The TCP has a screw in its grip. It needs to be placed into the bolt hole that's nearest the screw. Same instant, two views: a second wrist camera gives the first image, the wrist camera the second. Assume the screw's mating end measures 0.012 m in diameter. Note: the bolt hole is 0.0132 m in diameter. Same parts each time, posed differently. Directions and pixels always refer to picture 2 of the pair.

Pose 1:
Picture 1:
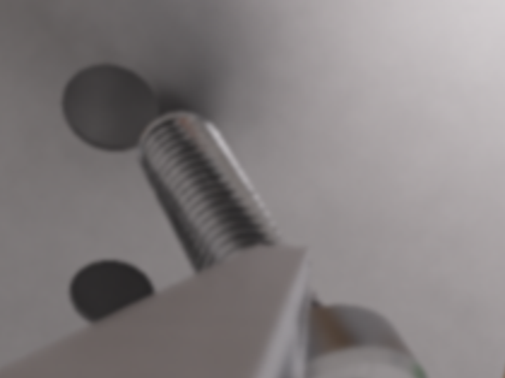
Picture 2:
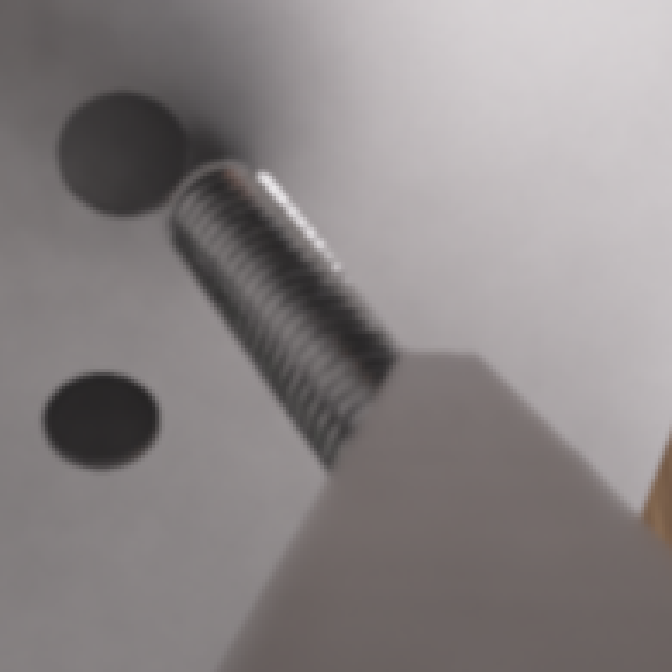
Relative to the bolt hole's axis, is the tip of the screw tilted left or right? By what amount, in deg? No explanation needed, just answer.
13° left
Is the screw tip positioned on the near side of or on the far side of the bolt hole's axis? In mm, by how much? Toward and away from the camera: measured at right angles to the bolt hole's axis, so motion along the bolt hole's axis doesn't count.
5.7 mm to the far side
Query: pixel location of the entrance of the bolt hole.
x=124, y=156
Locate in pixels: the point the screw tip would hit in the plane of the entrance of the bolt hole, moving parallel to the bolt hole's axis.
x=213, y=192
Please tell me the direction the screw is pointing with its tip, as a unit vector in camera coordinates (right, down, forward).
[-0.46, -0.65, 0.60]

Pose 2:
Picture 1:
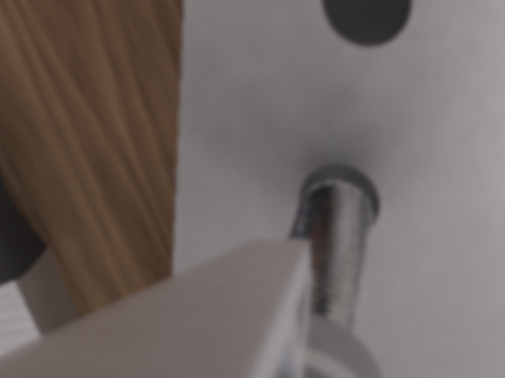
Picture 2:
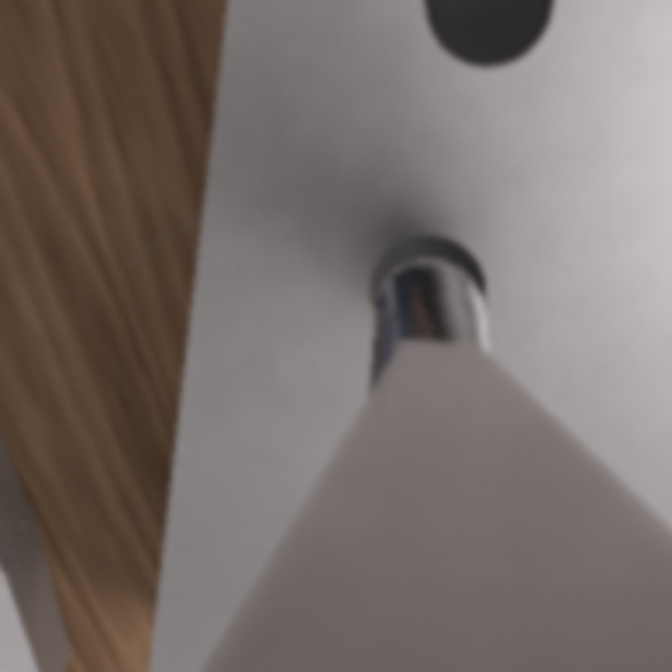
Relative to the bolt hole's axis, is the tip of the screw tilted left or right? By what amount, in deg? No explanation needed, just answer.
0°
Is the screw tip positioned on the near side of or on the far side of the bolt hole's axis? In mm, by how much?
0.0 mm
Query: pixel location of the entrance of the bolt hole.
x=428, y=291
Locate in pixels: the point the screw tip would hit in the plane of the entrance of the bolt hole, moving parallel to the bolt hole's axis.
x=428, y=291
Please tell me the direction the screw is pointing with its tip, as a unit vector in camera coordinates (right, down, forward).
[0.00, -0.53, 0.85]

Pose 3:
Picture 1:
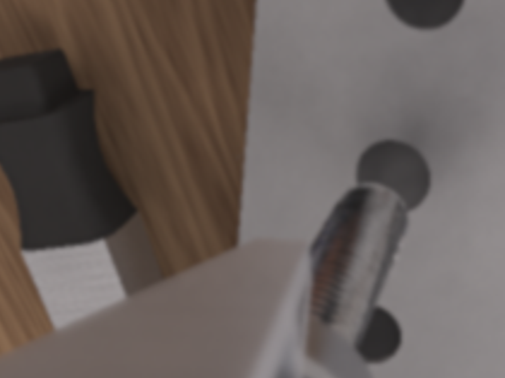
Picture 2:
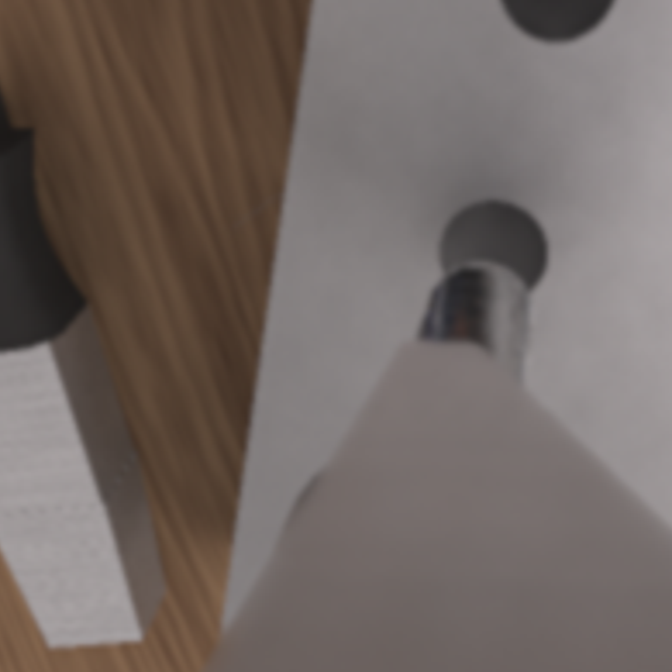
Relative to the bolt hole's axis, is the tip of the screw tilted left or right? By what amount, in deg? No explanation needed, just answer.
0°
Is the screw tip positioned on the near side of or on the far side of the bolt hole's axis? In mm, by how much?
0.3 mm to the far side
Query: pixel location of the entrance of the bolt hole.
x=493, y=254
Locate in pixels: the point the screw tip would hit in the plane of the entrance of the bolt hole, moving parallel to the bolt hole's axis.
x=492, y=256
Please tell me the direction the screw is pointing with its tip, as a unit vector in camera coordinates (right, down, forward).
[0.12, -0.52, 0.84]

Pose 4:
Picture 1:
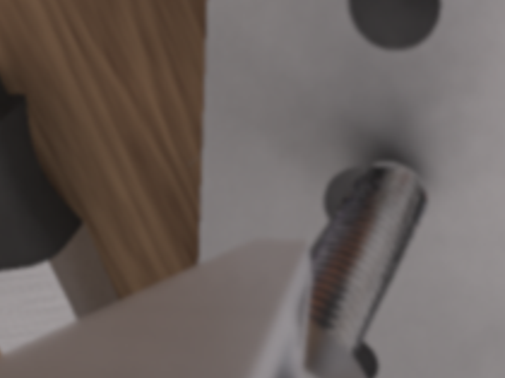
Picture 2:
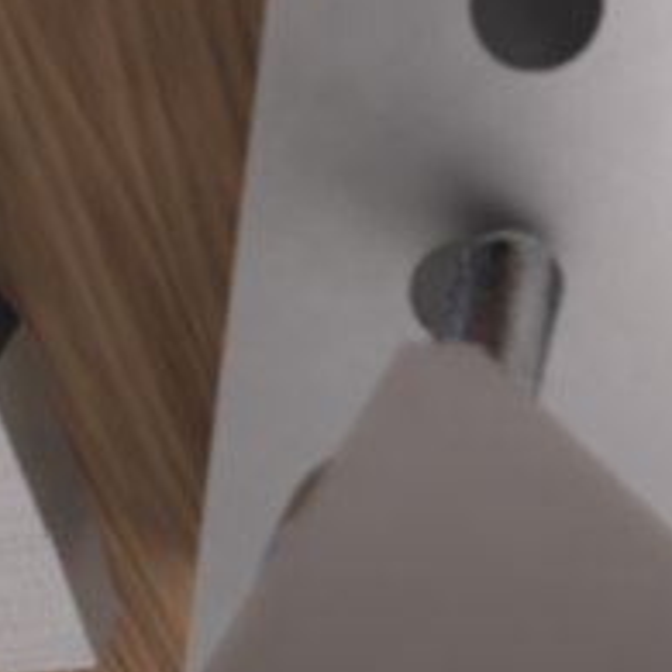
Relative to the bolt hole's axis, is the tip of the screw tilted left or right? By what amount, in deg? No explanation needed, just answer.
7° right
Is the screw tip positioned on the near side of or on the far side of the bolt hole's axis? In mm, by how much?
2.9 mm to the near side
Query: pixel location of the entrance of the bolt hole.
x=468, y=294
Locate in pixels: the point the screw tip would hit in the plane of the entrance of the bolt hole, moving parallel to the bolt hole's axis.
x=511, y=272
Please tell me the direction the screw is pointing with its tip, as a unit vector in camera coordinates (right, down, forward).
[0.19, -0.57, 0.80]

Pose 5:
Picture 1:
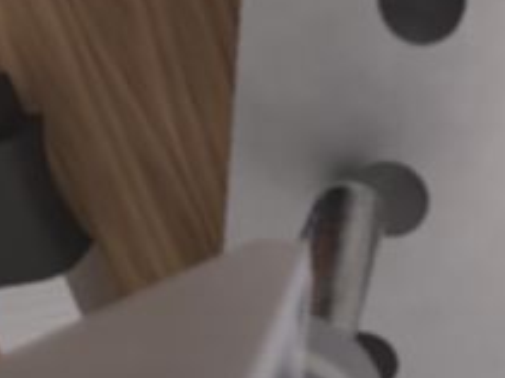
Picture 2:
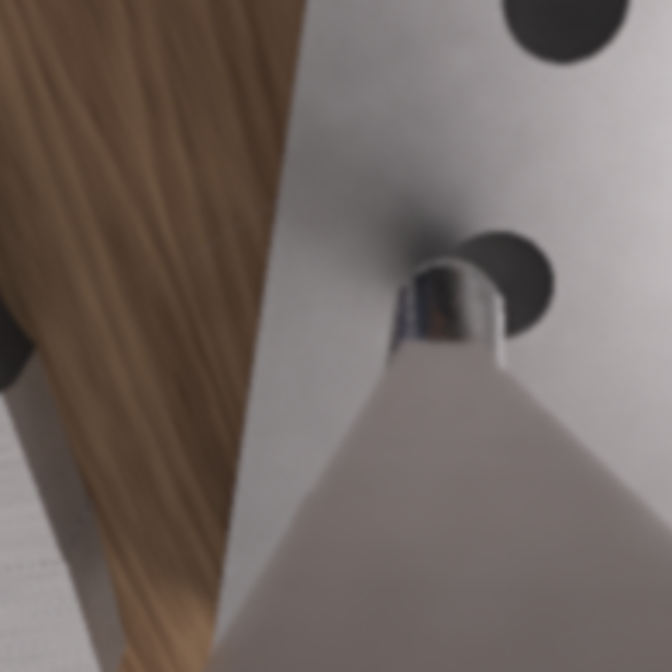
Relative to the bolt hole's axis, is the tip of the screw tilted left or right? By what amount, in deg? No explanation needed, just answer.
2° right
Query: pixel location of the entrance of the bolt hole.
x=497, y=286
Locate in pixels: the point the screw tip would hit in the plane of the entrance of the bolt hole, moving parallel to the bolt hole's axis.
x=448, y=286
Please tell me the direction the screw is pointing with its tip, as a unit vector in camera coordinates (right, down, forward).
[0.04, -0.53, 0.85]
